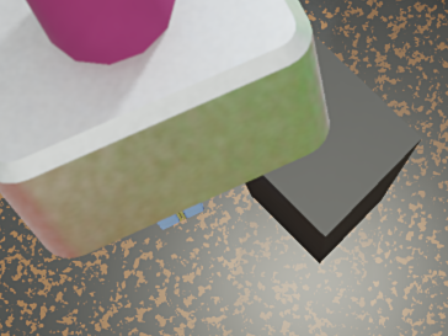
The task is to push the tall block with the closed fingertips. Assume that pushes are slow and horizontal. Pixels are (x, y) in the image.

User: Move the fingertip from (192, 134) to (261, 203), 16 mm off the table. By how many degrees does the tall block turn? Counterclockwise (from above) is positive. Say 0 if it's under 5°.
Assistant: 27
